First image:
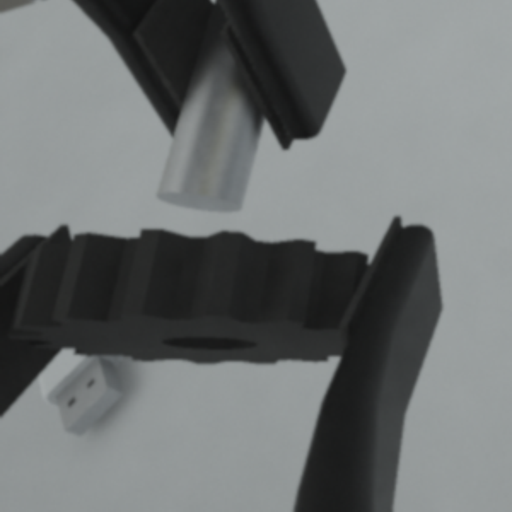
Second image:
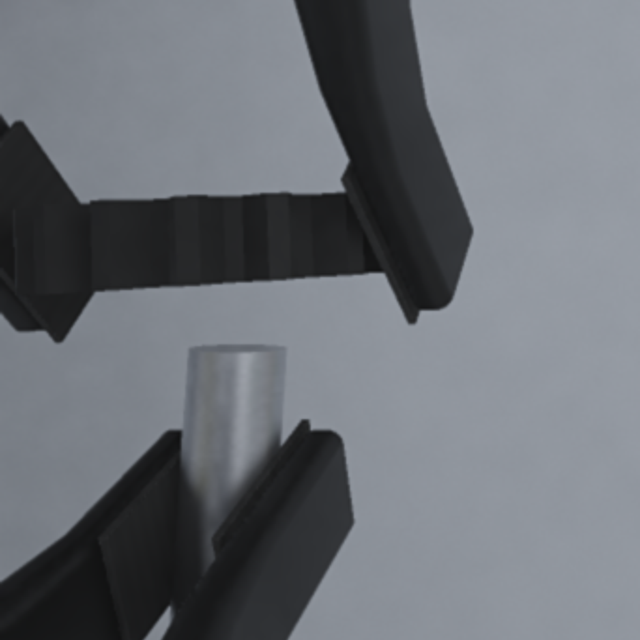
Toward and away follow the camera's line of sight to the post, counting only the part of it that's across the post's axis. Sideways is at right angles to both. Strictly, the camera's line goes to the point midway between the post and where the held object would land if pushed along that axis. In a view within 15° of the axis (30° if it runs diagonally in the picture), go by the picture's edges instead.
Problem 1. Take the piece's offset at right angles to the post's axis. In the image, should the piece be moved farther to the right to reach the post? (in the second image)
Yes
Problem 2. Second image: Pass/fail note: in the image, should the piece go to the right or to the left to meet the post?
To the right
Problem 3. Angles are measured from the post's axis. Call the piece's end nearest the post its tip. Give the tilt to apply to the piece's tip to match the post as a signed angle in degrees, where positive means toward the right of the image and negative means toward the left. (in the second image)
-5°
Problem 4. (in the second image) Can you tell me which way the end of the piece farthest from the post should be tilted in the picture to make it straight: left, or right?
Right
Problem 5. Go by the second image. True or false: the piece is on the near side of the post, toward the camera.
False
